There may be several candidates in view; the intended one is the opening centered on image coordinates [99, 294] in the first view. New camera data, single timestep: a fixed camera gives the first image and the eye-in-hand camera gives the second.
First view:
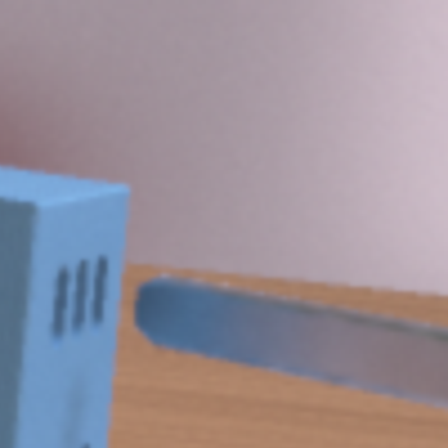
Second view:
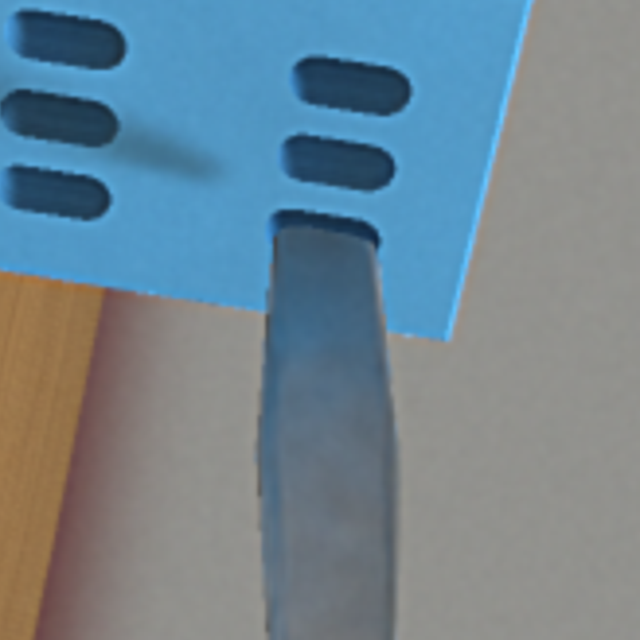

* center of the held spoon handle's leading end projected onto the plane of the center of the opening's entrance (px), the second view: (329, 201)
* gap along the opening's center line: 8 mm
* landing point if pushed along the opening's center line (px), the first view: (90, 297)
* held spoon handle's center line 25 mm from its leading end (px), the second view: (326, 315)
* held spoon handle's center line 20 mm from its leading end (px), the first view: (249, 327)
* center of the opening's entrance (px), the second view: (322, 236)

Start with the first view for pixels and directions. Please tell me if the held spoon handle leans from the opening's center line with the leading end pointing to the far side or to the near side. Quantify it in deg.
17 deg to the far side

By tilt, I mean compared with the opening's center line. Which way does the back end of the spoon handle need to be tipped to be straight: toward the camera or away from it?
The back end needs to be tipped away from the camera.

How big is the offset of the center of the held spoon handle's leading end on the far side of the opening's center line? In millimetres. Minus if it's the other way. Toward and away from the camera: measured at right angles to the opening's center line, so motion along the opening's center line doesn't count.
-5

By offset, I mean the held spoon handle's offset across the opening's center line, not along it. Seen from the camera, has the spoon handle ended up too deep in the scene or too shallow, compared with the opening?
Too shallow

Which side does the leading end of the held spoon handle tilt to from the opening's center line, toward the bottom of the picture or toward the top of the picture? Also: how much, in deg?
1 deg up
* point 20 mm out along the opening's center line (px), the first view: (220, 315)
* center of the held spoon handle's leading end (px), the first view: (139, 305)
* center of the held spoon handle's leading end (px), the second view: (325, 241)
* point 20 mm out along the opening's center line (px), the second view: (310, 339)
